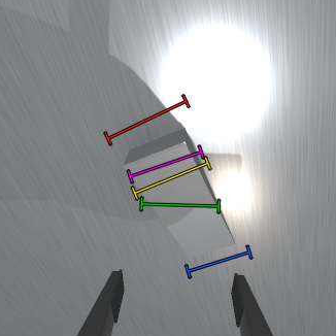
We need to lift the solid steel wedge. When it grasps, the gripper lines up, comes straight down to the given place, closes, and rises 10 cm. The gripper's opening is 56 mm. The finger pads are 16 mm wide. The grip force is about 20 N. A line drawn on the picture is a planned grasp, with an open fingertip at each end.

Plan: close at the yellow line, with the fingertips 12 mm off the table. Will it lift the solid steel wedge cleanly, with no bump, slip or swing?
Yes
